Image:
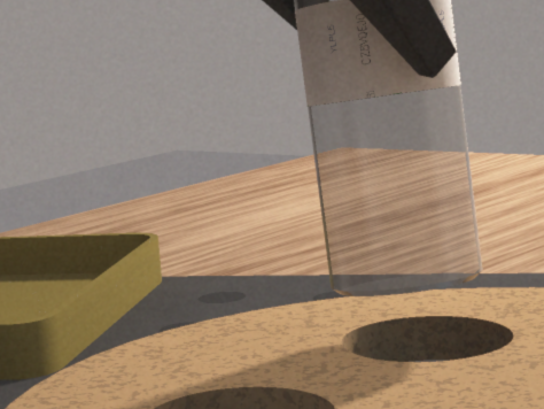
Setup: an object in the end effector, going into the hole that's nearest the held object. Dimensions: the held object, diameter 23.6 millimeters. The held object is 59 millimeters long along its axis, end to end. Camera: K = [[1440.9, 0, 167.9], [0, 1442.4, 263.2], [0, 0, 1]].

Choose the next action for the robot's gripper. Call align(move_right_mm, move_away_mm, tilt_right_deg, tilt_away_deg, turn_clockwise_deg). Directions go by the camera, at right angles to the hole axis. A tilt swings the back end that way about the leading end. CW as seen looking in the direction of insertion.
align(2.7, 1.7, 4, -6, 0)
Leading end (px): [406, 284]
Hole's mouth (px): [426, 337]
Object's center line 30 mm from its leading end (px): [383, 93]
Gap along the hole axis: 9.3 mm
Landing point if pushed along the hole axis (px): [409, 341]
